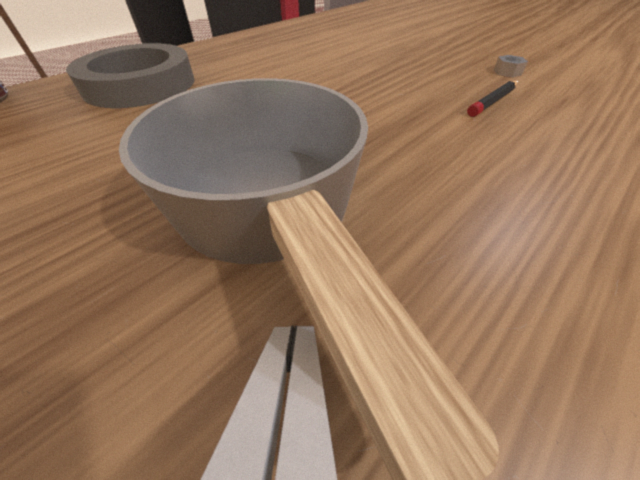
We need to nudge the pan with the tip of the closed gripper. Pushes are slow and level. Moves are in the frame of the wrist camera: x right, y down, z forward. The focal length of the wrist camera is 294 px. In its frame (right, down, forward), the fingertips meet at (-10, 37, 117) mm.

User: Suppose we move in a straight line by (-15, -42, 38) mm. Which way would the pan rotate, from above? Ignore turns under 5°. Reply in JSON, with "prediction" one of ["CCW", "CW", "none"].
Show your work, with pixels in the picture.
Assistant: The push goes from (294, 332) to (273, 229).
In the picture, it goes mostly up.
The center of mass is at (262, 179). Projected to the push's height, it's at (264, 192).
The push's line passes through the center of mass.
Pushing up, through the center of mass, slides it with almost no turn.
Answer: {"prediction": "none"}

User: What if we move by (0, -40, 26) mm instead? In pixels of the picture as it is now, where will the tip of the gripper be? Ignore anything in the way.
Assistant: (299, 233)

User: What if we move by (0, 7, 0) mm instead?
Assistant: (294, 351)
